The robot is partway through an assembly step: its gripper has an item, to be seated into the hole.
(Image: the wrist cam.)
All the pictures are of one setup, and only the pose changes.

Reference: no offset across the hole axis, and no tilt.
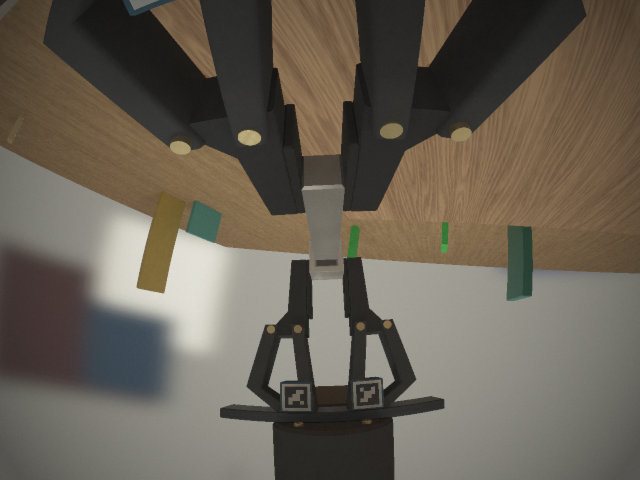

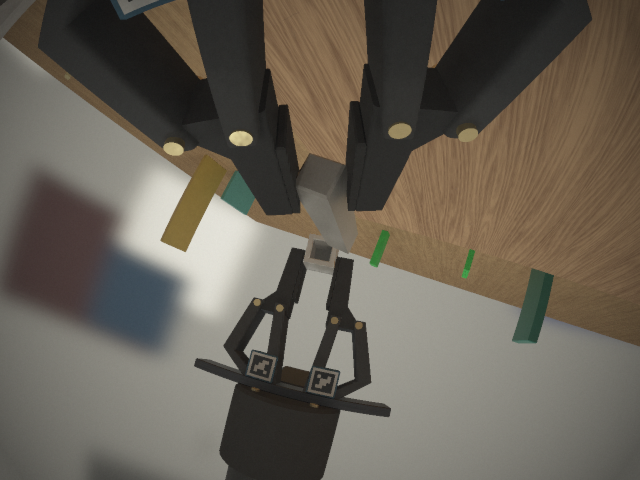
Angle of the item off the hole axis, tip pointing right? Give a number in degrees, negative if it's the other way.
7

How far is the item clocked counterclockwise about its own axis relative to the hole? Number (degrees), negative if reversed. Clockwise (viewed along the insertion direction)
-14

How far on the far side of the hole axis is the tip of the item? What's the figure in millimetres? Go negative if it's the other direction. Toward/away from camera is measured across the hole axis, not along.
-3.1
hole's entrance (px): [321, 250]

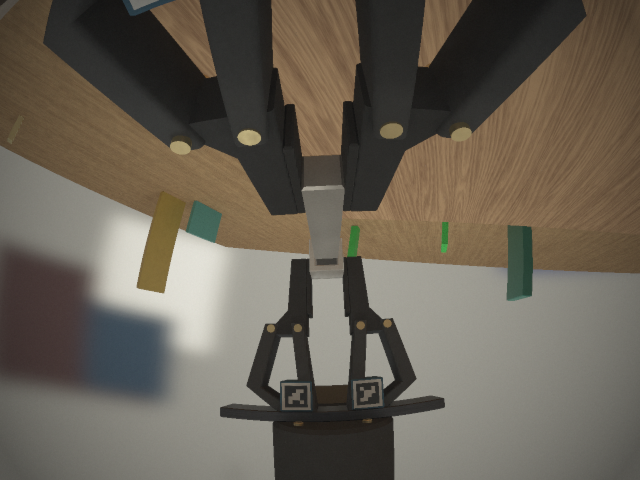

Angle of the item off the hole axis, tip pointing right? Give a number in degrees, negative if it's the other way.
0

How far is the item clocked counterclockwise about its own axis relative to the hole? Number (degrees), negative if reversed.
0

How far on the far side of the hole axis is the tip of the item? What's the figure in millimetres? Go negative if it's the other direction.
0.1
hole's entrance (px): [326, 254]

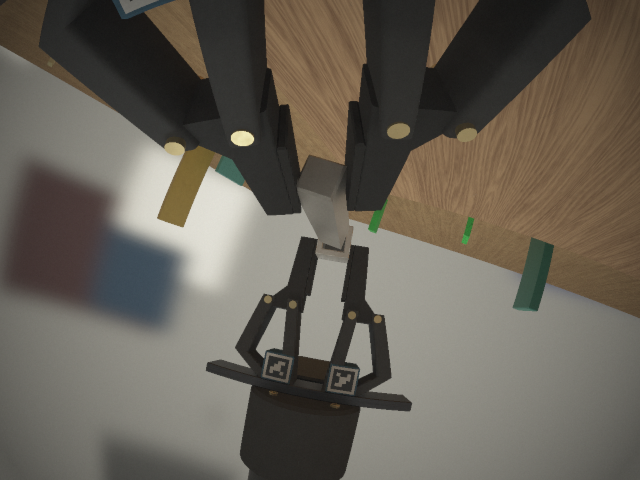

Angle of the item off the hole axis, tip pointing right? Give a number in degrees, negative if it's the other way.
3

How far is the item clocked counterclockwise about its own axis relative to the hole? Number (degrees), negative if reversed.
-12

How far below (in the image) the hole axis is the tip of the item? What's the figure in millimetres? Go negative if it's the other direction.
0.1
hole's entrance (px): [334, 239]

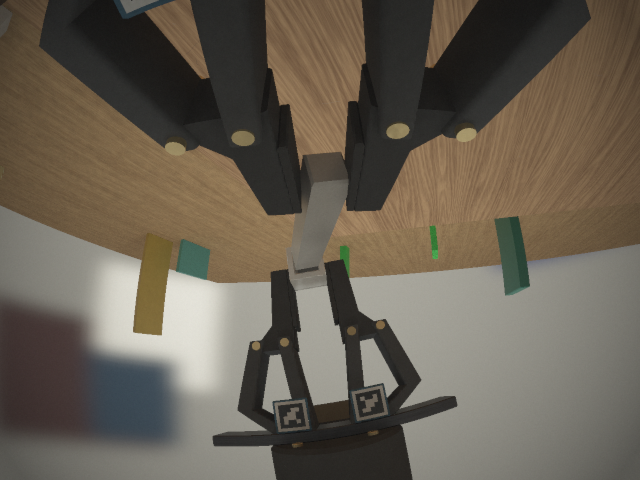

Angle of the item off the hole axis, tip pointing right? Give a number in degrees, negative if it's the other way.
-10

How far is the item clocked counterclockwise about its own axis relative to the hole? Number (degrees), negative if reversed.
4

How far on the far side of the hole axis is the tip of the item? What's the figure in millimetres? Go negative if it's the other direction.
0.0
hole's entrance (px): [305, 260]

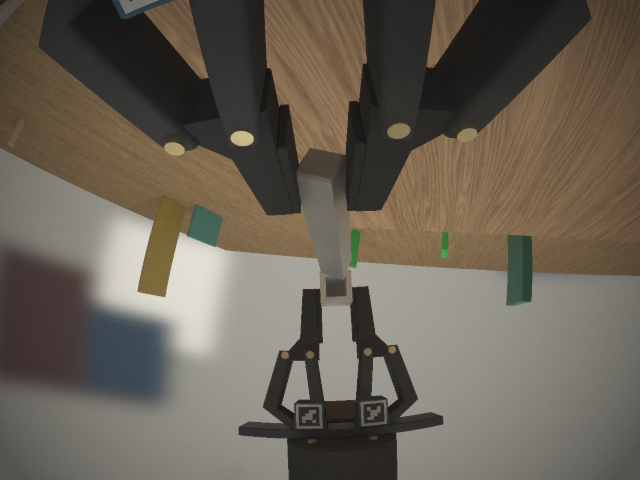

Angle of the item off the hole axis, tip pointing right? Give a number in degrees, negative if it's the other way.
5

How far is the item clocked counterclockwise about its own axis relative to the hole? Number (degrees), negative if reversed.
-24

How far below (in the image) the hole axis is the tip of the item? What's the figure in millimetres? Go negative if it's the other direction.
-4.9
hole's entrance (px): [336, 286]

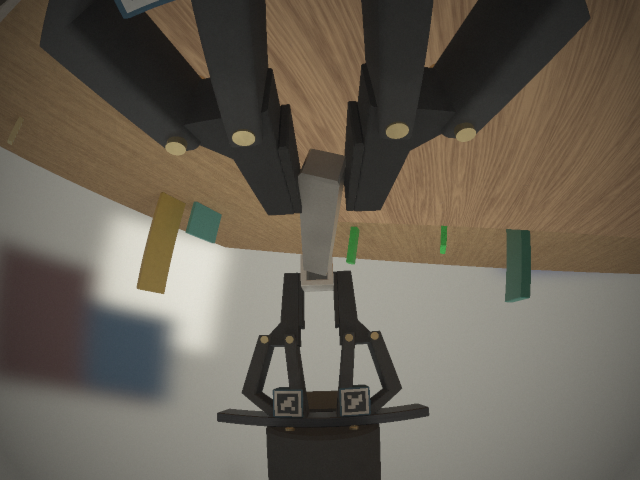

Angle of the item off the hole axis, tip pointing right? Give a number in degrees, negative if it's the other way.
-4

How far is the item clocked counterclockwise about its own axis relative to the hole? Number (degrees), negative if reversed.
-17

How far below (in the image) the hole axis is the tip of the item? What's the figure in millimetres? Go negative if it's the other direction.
1.9
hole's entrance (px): [316, 269]

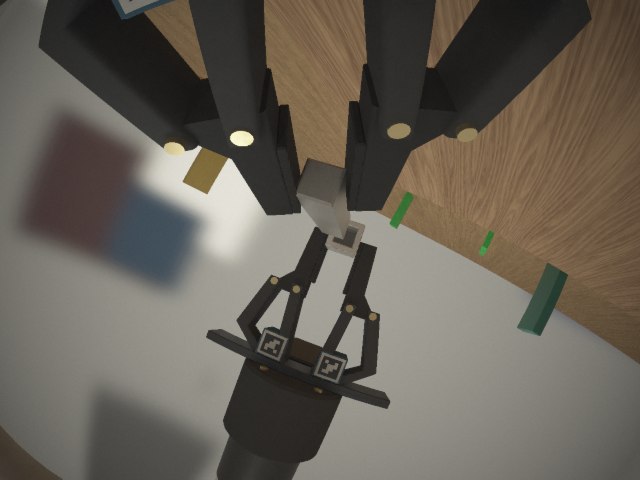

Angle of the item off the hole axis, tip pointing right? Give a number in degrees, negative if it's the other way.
1

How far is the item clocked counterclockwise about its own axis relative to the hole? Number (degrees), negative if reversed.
0

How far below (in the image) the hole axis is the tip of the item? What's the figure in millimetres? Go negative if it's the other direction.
-1.7
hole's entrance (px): [345, 234]
